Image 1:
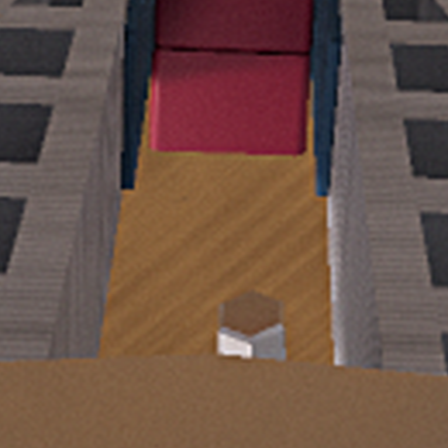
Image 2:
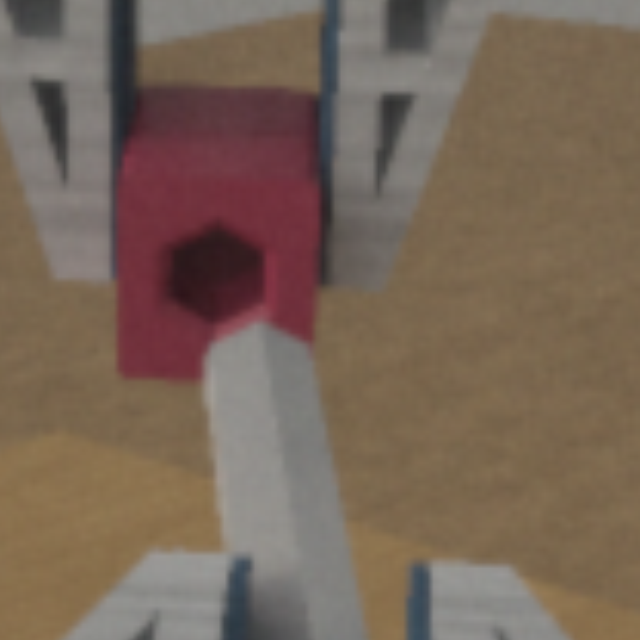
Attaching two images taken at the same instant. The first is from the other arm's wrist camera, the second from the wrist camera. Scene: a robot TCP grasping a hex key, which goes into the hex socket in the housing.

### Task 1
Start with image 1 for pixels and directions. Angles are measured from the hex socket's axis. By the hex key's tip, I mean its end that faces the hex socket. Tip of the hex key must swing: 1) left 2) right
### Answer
2
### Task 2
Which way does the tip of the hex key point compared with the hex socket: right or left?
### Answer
Left
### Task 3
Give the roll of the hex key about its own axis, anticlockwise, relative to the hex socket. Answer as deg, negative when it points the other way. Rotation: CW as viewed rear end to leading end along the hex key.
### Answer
0
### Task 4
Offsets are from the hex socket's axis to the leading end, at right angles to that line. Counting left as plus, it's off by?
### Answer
-3.4 mm
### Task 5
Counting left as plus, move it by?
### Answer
3.4 mm
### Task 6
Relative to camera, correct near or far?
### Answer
Far
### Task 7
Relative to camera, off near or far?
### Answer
Near
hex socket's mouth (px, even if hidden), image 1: (229, 111)
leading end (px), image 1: (251, 313)
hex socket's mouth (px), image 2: (217, 281)
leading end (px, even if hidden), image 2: (257, 368)
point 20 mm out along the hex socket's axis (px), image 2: (207, 389)
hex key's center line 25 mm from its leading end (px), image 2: (291, 583)
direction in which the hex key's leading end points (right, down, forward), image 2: [-0.13, -0.48, 0.87]
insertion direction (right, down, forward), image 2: [-0.04, -0.37, 0.93]
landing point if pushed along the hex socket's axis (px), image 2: (261, 253)
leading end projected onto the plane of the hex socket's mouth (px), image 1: (262, 124)
